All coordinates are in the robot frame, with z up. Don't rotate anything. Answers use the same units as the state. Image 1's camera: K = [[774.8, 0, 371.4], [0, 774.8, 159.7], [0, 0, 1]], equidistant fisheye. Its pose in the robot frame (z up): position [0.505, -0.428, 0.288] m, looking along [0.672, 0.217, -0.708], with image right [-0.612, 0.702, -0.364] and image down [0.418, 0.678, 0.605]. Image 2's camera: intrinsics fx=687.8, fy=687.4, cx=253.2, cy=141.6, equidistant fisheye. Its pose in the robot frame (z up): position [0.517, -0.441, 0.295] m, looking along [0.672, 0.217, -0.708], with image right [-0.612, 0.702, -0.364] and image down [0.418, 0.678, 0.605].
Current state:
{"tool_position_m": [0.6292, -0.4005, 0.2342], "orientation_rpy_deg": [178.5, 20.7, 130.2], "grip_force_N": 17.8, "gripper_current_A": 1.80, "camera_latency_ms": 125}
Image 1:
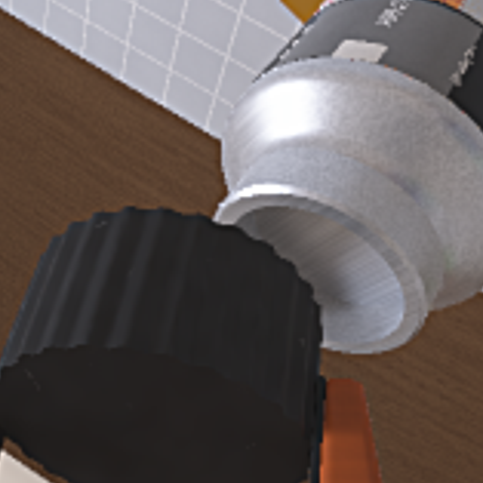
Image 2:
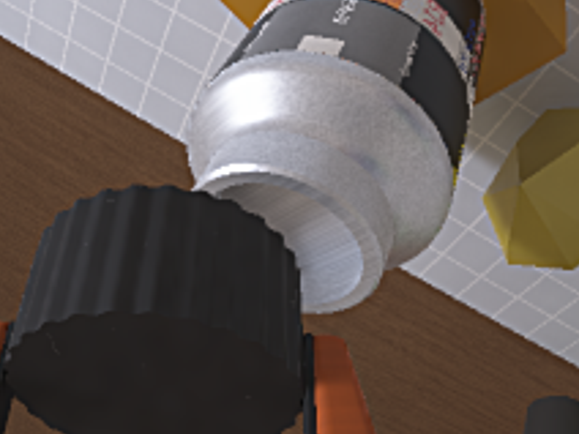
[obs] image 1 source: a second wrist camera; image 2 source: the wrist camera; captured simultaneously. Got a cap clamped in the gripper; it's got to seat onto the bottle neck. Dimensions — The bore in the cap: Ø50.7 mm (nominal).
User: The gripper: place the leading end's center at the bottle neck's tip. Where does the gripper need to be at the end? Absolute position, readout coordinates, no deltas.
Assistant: [0.6273, -0.3813, 0.2079]
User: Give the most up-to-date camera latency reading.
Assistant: 125 ms
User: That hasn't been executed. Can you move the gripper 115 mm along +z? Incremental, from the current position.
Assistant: [0.0000, 0.0000, 0.1150]
